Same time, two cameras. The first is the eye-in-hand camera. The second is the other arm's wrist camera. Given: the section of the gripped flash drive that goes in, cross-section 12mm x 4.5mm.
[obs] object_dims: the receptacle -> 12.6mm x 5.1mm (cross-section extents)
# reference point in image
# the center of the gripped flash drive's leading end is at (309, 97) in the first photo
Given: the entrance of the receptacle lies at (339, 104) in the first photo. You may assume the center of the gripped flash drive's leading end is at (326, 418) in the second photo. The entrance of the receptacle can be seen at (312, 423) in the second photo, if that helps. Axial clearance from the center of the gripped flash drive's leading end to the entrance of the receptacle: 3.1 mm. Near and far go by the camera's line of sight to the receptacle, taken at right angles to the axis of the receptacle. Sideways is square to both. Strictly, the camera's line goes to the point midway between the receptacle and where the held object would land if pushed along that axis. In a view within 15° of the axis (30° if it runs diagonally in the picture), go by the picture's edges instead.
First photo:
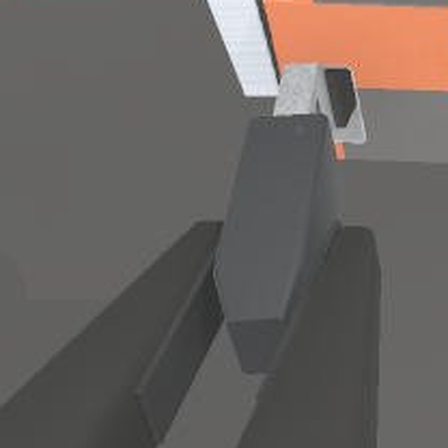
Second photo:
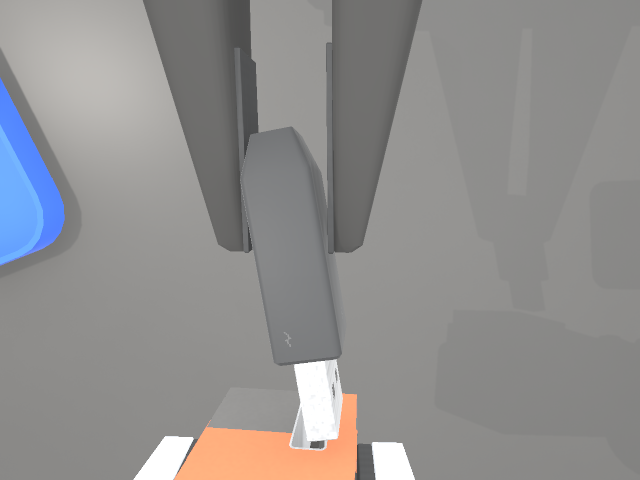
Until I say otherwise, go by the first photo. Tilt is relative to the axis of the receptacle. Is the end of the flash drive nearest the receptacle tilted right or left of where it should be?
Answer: left

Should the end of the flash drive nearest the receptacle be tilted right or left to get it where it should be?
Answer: right

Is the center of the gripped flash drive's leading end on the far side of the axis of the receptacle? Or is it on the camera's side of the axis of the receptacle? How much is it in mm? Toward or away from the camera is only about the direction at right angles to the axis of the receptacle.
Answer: 1 mm to the camera's side

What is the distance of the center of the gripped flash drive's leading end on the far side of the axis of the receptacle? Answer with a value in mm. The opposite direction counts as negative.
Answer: -1

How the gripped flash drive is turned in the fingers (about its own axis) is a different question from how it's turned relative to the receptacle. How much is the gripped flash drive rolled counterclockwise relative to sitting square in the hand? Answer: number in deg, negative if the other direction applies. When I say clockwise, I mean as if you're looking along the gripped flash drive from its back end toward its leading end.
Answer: 0

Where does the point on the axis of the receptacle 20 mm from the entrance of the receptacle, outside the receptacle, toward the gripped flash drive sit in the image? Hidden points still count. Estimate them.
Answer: (294, 196)

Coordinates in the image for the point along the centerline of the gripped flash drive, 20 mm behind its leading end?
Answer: (290, 197)

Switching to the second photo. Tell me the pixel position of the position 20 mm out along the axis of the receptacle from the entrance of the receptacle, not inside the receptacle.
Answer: (312, 307)

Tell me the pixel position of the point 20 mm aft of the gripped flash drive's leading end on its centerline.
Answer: (305, 294)

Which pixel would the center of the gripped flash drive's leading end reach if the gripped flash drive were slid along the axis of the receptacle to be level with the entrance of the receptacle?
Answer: (326, 436)

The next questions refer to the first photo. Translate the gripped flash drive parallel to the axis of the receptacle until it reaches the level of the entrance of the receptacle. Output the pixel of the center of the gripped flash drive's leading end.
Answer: (316, 84)

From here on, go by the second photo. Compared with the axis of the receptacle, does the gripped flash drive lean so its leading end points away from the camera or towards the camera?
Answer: Towards
